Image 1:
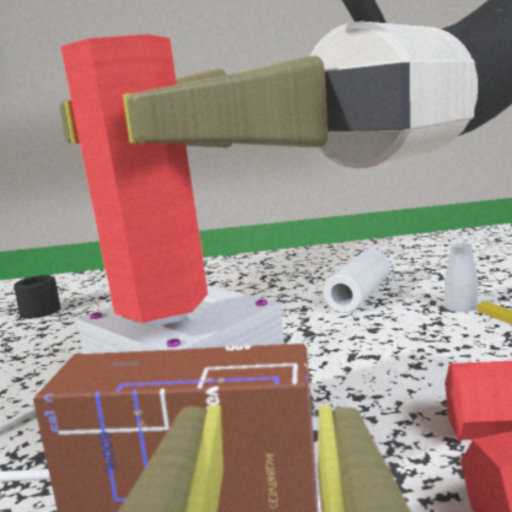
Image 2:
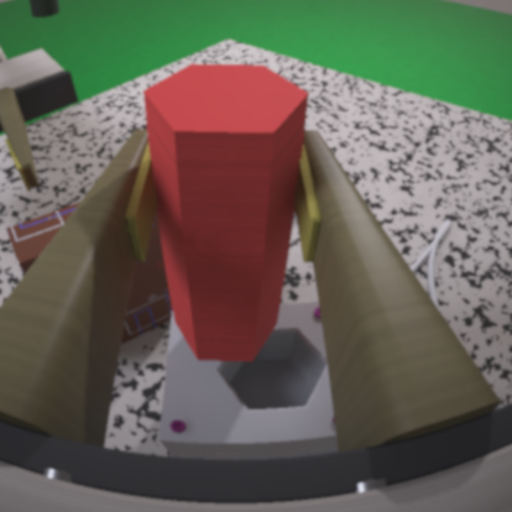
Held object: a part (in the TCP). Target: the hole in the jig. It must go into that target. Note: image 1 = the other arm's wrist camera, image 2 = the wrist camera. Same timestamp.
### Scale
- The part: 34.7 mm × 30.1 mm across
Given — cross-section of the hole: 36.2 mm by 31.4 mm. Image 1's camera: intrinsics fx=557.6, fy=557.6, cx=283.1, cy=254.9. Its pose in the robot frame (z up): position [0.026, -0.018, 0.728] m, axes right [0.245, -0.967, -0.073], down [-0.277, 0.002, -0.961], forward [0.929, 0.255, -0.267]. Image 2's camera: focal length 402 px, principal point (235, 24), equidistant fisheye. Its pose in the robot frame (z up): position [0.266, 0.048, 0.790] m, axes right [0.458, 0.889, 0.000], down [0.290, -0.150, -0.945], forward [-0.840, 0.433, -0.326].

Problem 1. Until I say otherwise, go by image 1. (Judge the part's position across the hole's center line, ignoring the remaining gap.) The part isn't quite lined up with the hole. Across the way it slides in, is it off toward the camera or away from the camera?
toward
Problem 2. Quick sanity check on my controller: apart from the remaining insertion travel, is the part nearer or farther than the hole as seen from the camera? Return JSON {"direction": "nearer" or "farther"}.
{"direction": "nearer"}
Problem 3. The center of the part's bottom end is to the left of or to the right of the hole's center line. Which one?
Left
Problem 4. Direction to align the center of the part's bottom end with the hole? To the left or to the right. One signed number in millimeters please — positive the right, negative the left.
2.4
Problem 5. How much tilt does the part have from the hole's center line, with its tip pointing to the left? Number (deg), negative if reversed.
-2
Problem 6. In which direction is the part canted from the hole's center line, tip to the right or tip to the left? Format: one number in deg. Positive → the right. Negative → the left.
2
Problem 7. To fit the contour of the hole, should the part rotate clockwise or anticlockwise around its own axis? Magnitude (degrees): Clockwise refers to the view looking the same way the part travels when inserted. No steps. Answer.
Anticlockwise, 1 degree
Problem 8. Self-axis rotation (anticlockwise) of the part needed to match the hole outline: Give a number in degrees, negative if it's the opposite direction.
1
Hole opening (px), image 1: (169, 308)
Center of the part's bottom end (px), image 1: (162, 303)
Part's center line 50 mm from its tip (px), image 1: (138, 169)
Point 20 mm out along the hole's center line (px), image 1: (163, 261)
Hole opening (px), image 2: (274, 368)
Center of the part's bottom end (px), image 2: (225, 324)
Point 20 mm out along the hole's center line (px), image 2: (278, 345)
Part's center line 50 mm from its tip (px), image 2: (225, 231)
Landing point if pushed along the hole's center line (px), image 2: (226, 335)
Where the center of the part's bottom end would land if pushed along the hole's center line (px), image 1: (165, 328)
